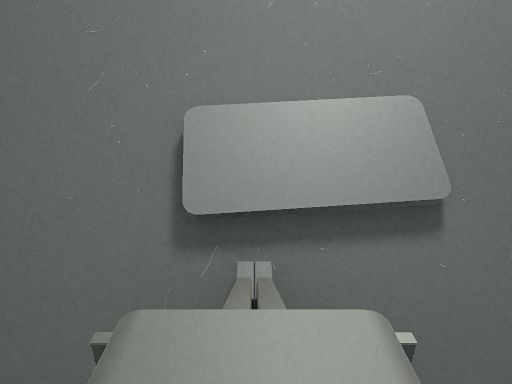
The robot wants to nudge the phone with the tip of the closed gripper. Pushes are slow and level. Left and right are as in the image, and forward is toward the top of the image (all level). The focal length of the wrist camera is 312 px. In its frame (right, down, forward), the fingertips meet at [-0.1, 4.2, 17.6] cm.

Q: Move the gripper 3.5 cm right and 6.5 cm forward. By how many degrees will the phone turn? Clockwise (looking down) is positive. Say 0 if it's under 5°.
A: 0

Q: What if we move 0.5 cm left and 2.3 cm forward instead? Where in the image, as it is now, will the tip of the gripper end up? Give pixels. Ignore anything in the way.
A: [246, 227]

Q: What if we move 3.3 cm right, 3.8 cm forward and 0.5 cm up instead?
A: [308, 201]

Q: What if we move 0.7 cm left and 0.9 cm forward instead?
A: [241, 250]
